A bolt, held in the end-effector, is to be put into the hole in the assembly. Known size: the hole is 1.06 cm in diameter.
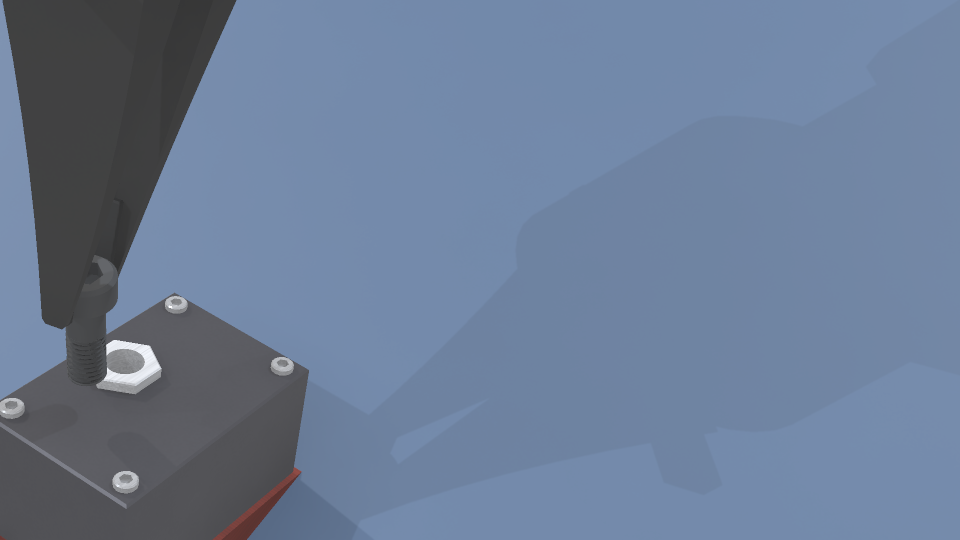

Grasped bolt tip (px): [87, 373]
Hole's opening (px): [124, 361]
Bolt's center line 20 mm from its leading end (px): [85, 316]
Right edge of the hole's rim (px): [144, 362]
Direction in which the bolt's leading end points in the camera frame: [-0.16, 0.75, 0.65]
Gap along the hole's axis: 8 mm
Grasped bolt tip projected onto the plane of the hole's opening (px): [86, 397]
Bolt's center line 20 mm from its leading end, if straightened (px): [89, 311]
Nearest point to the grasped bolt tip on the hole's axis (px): [126, 337]
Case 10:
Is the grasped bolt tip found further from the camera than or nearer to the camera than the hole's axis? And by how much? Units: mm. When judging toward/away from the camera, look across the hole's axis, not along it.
15 mm nearer
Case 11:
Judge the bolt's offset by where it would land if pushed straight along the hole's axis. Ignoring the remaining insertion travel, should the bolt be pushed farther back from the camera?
Yes.
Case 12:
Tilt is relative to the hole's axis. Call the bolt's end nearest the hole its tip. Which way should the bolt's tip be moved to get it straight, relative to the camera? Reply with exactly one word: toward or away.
toward
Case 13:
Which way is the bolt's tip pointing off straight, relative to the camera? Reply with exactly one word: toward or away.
away
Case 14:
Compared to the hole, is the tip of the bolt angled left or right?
Right.
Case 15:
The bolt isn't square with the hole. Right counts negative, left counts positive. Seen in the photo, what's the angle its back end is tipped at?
2.5°
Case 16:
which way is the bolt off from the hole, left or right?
left
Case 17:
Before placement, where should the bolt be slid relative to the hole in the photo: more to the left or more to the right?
It should be slid more to the right.
